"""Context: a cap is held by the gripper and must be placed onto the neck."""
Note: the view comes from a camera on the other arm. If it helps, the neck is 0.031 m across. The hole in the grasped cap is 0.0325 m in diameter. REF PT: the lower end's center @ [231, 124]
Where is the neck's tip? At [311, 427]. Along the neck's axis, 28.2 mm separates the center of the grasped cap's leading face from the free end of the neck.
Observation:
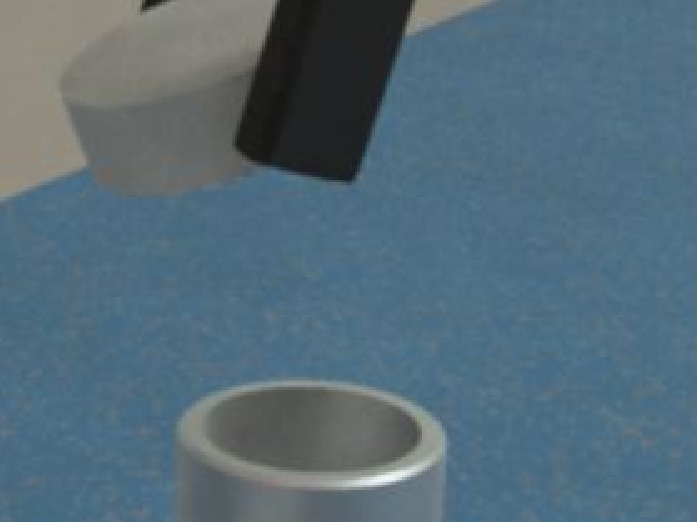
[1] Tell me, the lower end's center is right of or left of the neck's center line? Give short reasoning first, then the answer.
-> Lower end at [231, 124], neck at [311, 427]
Gap along the axis ≈ 28.2 mm
Pushed straight on, it lands at [225, 335]
Its miss has a component of 88.2 px left
Scale that way ≈ 8.17 px/mm
Offset = 88.2 / 8.17 = 10.8 mm
Answer: left

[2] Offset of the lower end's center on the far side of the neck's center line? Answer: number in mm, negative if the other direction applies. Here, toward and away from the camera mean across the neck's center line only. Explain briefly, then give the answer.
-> Lower end at [231, 124], neck at [311, 427]
Gap along the axis ≈ 28.2 mm
Pushed straight on, it lands at [225, 335]
Its miss has a component of 88.6 px away from the camera
Scale that way ≈ 2.99 px/mm
Offset = 88.6 / 2.99 = 29.6 mm
Answer: 29.6

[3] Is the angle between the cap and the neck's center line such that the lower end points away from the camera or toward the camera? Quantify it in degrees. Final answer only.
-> away, 8°

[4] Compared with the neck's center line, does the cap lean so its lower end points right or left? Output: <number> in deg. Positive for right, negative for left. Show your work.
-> Lower end at [231, 124]
10 mm back along its center line: [206, 52]
If it were straight, that would be at [233, 45]
The difference has a component of 27.3 px left
At about 8.14 px/mm, that's 27.3 / 8.14 = 3.4 mm
Its upper end leans asin(3.4 / 10) = 20° that way, so its lower end points right
Answer: 20

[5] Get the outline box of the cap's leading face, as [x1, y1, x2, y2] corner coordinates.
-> [92, 56, 374, 197]

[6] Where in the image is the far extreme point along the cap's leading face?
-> [230, 73]

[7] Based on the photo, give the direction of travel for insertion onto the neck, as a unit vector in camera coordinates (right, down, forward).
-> [0.01, 0.93, 0.36]

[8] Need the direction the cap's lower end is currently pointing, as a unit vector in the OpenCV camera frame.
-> [0.35, 0.84, 0.41]
